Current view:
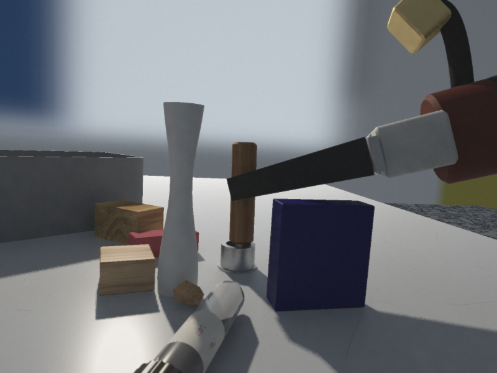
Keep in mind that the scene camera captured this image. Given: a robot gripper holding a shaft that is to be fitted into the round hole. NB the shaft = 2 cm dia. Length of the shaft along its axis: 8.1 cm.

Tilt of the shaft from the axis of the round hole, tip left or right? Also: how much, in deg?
right, 1 degree
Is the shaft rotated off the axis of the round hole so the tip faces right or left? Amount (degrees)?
right, 1 degree
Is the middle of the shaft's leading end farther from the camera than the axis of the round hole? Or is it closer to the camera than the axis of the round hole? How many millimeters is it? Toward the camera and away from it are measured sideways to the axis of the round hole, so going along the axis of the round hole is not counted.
Can't tell exactly from this view: somewhere between 0.0 mm and 12.0 mm farther. I'd look again from closer, or from another side.
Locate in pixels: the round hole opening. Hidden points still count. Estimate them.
(238, 243)
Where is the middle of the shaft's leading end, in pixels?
(241, 242)
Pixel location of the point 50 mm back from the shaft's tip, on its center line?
(243, 181)
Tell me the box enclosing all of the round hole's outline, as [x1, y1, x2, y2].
[225, 240, 250, 247]
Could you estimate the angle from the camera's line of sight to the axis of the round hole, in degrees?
74 degrees
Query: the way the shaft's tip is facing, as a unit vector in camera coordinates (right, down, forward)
[-0.04, 1.00, 0.07]
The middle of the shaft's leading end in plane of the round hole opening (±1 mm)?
yes
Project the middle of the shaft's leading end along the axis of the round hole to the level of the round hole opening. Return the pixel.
(241, 242)
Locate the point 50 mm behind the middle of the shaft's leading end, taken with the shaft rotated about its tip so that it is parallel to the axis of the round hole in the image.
(244, 181)
